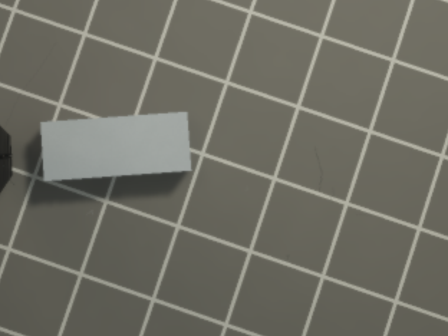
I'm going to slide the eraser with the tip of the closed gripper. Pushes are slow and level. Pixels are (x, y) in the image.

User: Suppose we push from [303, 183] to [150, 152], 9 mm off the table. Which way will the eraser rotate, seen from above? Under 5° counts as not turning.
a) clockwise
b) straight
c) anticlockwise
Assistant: b
